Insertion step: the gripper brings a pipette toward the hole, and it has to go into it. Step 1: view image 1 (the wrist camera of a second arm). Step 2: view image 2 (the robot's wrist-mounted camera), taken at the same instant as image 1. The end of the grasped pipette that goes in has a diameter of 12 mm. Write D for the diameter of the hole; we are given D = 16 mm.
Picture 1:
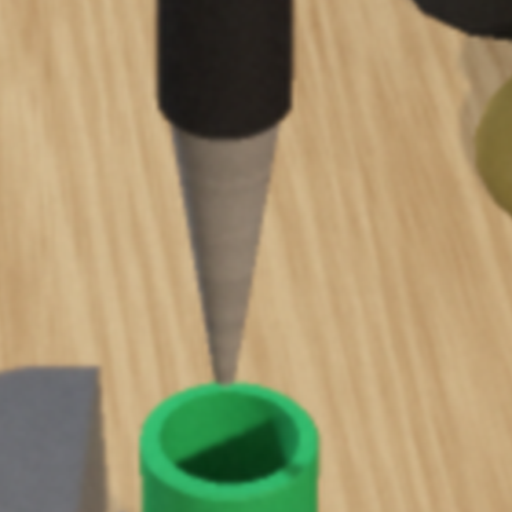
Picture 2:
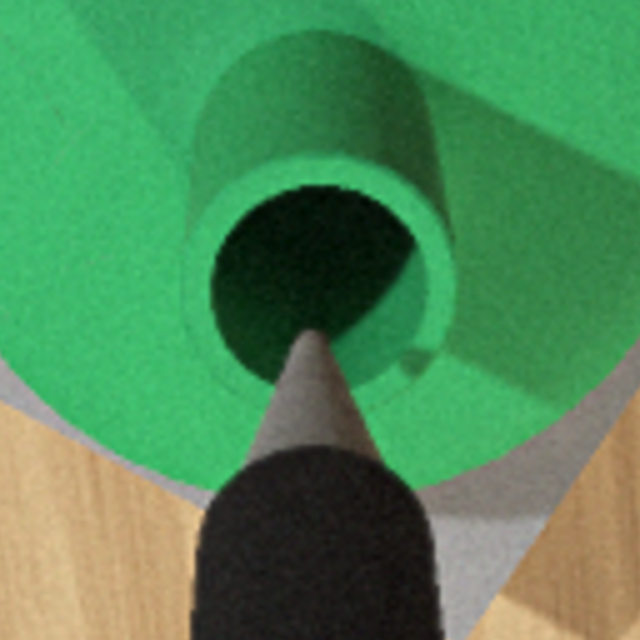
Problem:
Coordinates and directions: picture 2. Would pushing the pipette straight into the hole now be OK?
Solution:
Yes. It's lined up and straight, so slide it straight in.
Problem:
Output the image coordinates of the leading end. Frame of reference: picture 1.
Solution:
(224, 379)
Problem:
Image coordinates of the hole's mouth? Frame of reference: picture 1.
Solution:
(229, 436)
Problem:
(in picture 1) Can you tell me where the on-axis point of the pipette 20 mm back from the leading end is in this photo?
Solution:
(224, 232)
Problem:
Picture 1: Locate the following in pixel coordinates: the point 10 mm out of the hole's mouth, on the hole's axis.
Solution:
(229, 367)
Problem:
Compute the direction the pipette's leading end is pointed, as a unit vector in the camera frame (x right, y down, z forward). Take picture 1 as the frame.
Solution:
[0.02, 0.85, 0.52]
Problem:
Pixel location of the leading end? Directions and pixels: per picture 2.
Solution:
(311, 346)
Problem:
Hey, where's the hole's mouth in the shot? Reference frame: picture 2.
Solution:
(318, 291)
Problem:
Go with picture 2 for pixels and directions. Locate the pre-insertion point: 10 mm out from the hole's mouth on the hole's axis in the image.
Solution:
(320, 337)
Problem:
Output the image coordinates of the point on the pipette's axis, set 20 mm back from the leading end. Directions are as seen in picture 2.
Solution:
(313, 451)
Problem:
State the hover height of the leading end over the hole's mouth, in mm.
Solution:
9
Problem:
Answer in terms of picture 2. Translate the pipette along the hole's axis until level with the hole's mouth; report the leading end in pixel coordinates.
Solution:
(310, 304)
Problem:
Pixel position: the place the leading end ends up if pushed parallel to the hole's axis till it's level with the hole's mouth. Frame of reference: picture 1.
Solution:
(224, 442)
